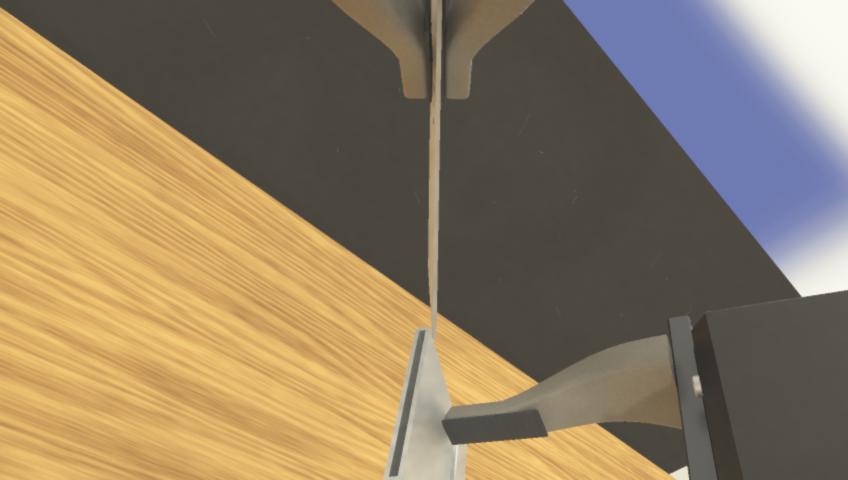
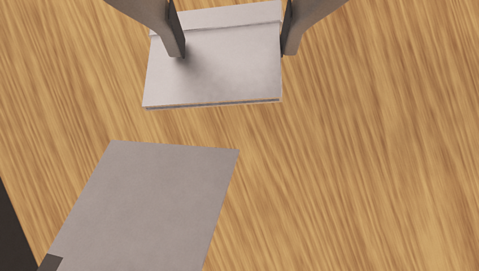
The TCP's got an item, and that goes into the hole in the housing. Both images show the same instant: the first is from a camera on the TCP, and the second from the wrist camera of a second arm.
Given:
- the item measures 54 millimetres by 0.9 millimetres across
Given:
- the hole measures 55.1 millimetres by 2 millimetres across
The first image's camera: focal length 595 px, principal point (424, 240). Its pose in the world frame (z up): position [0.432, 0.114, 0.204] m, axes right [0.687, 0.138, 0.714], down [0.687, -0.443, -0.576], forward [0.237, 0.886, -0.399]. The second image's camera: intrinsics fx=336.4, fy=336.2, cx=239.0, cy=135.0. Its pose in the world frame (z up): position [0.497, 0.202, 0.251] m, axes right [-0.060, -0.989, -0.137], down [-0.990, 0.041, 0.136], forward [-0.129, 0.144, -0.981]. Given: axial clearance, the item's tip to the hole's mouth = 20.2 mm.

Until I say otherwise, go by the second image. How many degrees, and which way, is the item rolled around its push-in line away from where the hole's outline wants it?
8° counterclockwise.

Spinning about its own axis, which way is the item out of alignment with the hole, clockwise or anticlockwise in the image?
It's out anticlockwise.
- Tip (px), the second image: (170, 144)

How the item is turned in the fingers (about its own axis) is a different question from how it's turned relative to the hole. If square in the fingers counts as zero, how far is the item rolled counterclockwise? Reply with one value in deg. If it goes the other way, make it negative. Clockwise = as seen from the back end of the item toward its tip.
3
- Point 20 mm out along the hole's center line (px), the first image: (390, 327)
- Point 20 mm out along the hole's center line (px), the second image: (207, 151)

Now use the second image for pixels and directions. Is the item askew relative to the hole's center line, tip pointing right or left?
Right

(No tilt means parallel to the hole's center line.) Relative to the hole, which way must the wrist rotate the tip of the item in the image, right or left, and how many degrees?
Left, 16 degrees
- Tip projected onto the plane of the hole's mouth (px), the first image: (448, 359)
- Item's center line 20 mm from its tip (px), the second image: (147, 194)
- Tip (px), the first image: (431, 297)

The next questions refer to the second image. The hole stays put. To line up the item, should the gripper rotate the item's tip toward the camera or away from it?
Rotate the tip 8° toward the camera.

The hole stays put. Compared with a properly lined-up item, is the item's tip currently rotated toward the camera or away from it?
The tip is rotated 8° away from the camera.
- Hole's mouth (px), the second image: (210, 104)
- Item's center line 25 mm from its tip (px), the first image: (432, 201)
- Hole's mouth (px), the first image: (410, 391)
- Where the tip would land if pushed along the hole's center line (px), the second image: (175, 95)
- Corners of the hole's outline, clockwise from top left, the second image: (146, 107), (278, 98), (278, 100), (148, 109)

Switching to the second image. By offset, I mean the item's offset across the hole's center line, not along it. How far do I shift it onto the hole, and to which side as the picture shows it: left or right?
13.9 mm to the right
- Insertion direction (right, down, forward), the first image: [0.24, 0.88, 0.40]
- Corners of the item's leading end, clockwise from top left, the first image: (428, 268), (431, 268), (436, 336), (432, 336)

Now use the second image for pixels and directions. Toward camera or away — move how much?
5.0 mm away from the camera.

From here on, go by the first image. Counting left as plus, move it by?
12.2 mm

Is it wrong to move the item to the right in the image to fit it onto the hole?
Yes
